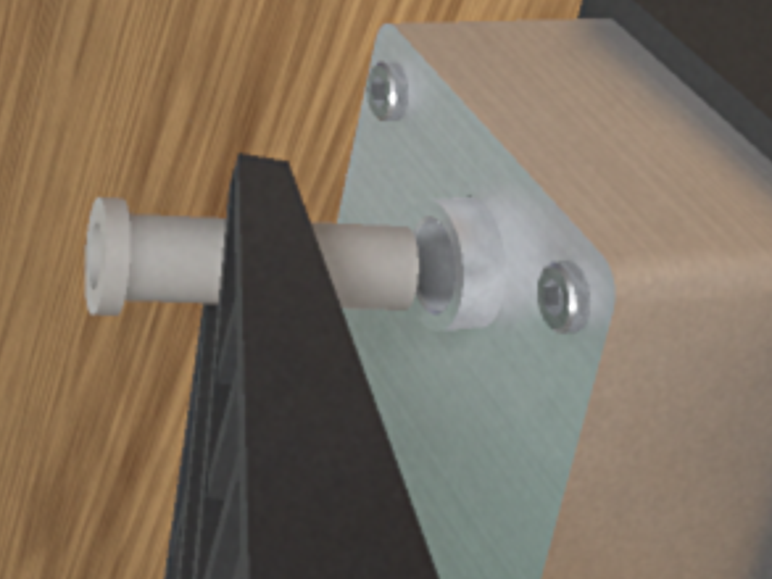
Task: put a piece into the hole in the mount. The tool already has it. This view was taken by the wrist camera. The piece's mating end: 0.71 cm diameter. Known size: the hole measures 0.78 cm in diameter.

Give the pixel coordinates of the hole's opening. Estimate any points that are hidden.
[431, 265]
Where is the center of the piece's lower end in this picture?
[405, 268]
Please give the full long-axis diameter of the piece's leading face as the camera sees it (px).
84 px
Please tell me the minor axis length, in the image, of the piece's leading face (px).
26 px
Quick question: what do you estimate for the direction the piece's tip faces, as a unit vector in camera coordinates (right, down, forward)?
[0.97, 0.09, 0.23]
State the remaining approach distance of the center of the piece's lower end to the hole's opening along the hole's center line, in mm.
2.6 mm
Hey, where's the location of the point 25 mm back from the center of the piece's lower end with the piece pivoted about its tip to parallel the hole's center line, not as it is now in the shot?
[131, 289]
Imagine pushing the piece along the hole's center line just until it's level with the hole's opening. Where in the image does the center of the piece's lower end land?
[431, 266]
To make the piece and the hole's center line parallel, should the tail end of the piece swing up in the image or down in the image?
down
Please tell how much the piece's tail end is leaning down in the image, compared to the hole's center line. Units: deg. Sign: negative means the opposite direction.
-6.2
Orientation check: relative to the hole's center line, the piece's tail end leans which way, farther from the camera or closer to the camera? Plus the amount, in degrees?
farther, 8.6°
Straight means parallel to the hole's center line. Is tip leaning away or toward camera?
toward
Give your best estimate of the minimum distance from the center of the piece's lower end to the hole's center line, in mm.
0.1 mm
